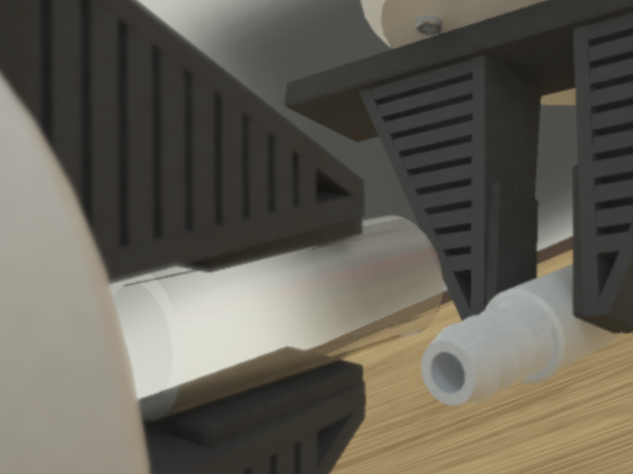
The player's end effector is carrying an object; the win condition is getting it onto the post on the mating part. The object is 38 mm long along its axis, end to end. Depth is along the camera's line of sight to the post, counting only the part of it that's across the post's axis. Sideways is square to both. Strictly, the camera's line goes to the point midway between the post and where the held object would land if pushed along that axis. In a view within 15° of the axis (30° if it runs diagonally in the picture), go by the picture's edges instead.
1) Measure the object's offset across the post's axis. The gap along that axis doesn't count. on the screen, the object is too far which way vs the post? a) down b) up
b
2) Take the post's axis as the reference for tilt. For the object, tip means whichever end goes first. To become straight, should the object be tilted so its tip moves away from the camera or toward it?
It should be tilted so its tip moves away from the camera.
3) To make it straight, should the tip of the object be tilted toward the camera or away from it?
The tip should be tilted 6° away from the camera.
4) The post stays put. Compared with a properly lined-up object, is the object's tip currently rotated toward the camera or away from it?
The tip is rotated 6° toward the camera.
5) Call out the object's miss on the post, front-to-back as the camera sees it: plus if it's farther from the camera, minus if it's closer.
-7.7 mm
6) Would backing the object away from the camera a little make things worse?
No
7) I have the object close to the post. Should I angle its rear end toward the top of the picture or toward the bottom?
Bottom
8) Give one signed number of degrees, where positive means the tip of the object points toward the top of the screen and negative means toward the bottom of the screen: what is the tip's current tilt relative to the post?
-3
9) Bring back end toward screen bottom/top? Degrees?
Toward screen bottom, 3°
